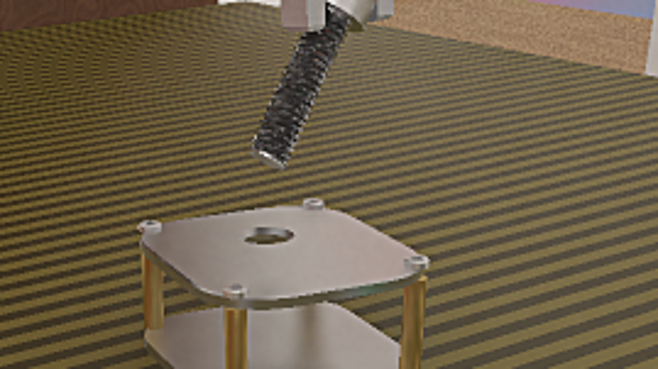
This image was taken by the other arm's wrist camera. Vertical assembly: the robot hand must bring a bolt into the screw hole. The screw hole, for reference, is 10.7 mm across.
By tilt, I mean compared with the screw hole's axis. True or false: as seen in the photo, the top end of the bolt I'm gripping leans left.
False
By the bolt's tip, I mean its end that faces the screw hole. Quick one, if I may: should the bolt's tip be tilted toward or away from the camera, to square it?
Away
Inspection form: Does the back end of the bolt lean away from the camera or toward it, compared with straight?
The back end leans 23.4° away from the camera.
